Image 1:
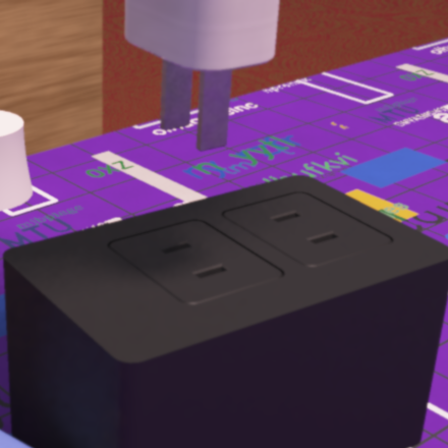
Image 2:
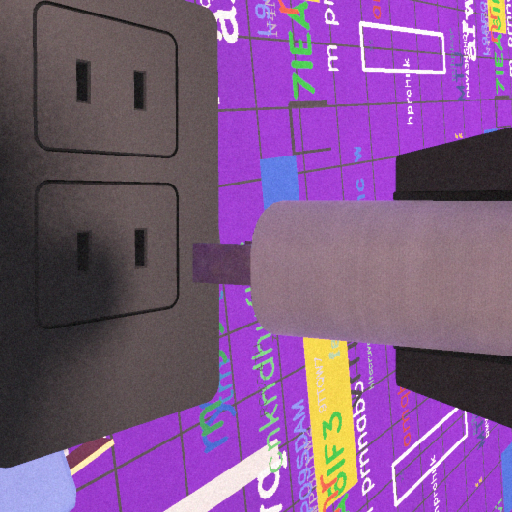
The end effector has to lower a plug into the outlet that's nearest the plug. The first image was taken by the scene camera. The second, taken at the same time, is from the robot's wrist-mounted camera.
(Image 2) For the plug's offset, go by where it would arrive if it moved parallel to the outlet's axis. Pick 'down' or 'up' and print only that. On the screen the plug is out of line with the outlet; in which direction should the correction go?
up

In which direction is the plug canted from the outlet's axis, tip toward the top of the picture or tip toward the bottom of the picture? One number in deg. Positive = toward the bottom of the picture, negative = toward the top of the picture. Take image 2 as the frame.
0

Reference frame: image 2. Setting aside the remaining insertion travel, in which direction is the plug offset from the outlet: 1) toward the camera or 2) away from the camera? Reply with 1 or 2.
1

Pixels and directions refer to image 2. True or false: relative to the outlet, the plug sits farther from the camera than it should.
False
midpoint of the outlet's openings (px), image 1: (193, 258)
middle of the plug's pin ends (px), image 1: (192, 137)
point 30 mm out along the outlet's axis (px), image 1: (200, 124)
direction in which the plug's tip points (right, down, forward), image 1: [-0.01, 0.87, 0.49]
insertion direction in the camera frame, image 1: [0.00, 0.88, 0.48]
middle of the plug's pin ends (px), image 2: (221, 260)
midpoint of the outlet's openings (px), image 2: (114, 249)
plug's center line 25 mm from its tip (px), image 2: (344, 265)
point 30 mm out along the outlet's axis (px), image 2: (239, 254)
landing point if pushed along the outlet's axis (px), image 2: (109, 255)
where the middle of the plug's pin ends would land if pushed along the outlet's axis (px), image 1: (187, 257)

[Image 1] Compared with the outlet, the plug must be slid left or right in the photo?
Right

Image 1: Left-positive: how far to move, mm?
-1.4 mm
